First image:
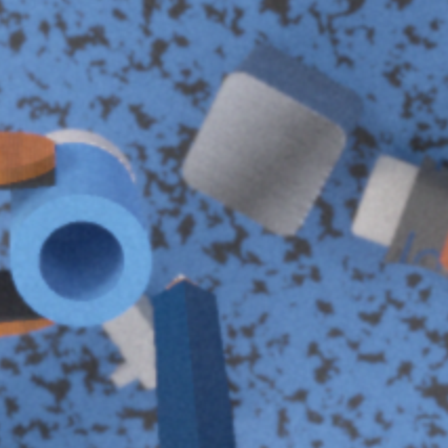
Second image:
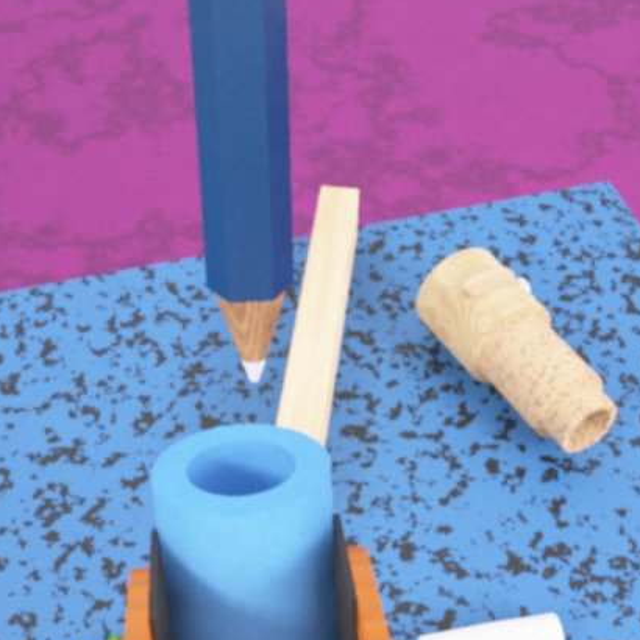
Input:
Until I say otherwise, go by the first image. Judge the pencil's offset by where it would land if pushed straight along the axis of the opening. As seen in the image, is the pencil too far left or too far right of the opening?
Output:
Too far right
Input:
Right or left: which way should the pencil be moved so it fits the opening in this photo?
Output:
left
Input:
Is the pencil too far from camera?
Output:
Yes
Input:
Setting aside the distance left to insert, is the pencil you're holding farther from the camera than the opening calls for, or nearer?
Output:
Farther
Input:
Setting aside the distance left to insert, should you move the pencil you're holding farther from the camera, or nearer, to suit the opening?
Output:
Nearer
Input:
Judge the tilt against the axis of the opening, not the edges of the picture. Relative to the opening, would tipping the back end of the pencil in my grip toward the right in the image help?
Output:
Yes
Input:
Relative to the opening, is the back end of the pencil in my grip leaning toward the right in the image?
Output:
No
